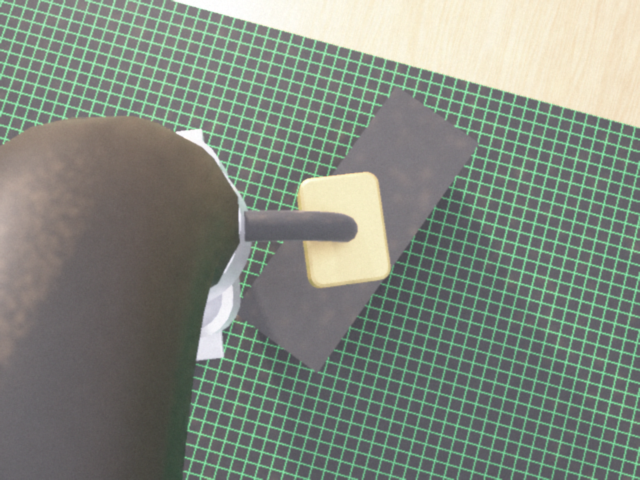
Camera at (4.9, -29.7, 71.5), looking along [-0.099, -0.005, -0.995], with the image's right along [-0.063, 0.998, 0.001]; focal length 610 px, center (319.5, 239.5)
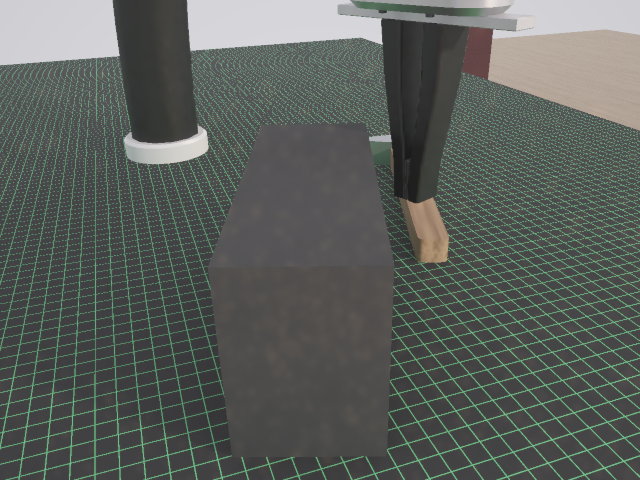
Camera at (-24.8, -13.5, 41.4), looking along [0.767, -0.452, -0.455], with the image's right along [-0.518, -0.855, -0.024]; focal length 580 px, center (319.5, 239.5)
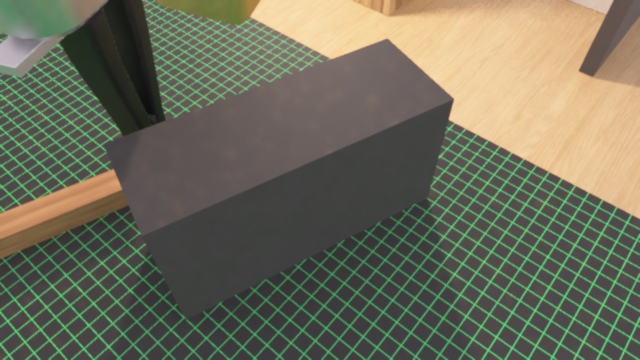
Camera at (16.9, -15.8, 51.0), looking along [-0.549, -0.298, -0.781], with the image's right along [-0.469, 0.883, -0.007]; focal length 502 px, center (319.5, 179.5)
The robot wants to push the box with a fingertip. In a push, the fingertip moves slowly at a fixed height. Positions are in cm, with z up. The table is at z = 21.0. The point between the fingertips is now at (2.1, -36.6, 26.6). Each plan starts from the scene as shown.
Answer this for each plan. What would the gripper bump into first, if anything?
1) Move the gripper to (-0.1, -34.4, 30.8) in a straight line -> Nothing
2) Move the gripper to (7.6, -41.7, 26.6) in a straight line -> Nothing
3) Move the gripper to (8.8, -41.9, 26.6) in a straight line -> Nothing
